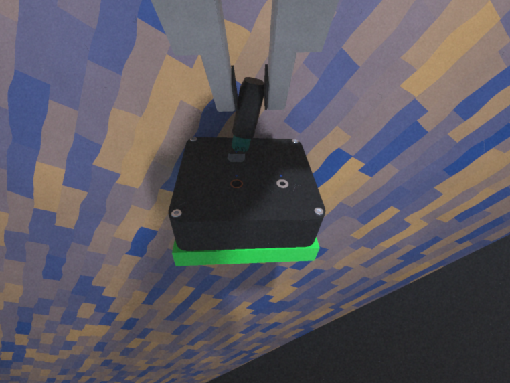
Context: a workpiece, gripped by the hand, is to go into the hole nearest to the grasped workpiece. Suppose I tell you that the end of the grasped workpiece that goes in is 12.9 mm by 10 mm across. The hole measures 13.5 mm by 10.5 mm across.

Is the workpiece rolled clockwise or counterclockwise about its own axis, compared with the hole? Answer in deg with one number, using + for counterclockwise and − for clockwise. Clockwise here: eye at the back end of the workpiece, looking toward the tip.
-2

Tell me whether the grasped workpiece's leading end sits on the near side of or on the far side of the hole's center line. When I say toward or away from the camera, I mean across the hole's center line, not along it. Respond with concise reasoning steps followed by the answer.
Tip at (240, 147), hole at (236, 157)
Gap along the axis ≈ 8.1 mm
Pushed straight in, it lands at (239, 155)
Its miss has a component of 2.1 px to the far side
Scale that way ≈ 0.77 px/mm
Offset = 2.1 / 0.77 = 2.7 mm
Answer: Far side

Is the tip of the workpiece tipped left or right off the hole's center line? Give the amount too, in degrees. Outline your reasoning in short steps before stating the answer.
Tip at (240, 147)
50 mm back along its center line: (253, 84)
If it were straight, that would be at (241, 82)
The difference has a component of 11.9 px right
At about 1.57 px/mm, that's 11.9 / 1.57 = 7.6 mm
Its back end leans asin(7.6 / 50) = 9° that way, so its tip points left
Answer: 9° left
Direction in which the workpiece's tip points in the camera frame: [-0.23, 0.74, 0.63]
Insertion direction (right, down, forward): [-0.08, 0.75, 0.65]
